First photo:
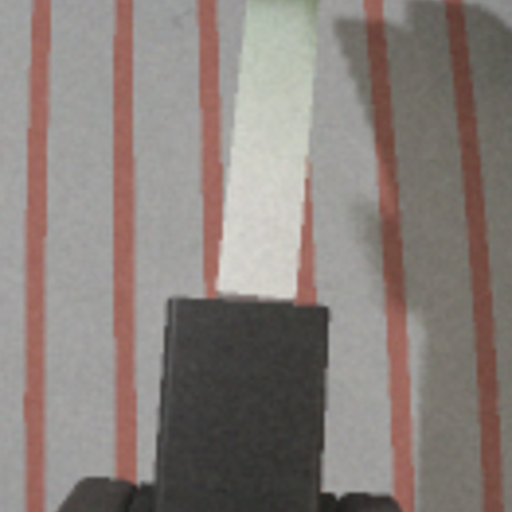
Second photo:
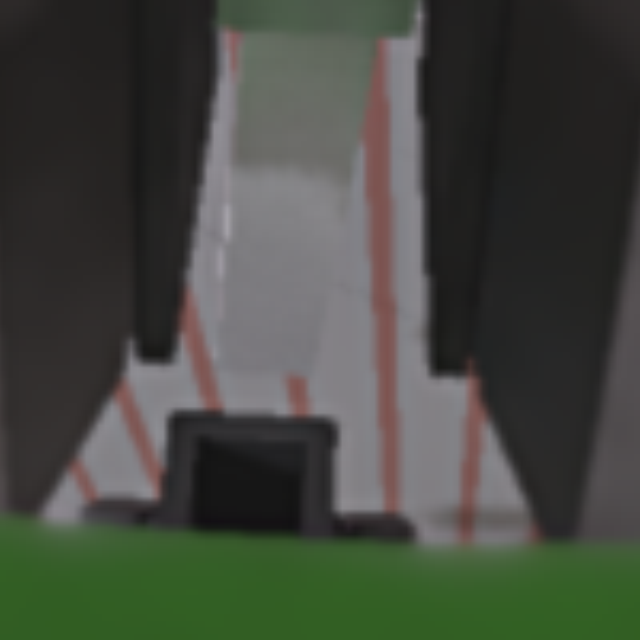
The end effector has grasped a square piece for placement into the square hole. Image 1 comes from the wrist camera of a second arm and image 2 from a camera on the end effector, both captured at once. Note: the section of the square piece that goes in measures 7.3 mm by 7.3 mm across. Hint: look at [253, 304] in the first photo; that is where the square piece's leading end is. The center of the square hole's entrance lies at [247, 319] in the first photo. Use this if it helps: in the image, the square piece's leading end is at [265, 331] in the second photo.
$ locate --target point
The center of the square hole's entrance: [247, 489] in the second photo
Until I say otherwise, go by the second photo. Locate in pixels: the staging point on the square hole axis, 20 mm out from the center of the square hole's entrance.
[250, 382]
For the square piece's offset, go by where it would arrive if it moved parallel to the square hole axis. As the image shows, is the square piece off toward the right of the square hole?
Yes
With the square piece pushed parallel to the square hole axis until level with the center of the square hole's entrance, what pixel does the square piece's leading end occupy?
[264, 354]
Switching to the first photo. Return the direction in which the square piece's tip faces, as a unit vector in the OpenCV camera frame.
[-0.11, 0.98, -0.19]
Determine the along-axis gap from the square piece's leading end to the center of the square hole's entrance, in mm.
4.2
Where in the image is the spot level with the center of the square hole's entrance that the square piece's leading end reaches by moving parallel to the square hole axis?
[251, 347]
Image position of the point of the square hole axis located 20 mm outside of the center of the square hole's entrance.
[259, 102]
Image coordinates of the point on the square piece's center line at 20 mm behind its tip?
[272, 112]
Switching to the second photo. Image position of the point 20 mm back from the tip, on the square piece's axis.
[282, 206]
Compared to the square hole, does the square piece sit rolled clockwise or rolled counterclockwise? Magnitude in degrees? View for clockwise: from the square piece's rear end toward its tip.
2° counterclockwise
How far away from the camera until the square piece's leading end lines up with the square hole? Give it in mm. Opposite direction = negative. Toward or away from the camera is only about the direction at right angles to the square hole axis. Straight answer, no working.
-11.5
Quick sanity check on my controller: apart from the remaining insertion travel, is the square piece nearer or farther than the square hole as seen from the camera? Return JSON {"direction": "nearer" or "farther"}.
{"direction": "farther"}
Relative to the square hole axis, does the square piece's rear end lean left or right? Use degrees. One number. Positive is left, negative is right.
-2
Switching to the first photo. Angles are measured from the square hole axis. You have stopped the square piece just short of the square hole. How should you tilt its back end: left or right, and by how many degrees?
Left, 2°
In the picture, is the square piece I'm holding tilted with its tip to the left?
Yes
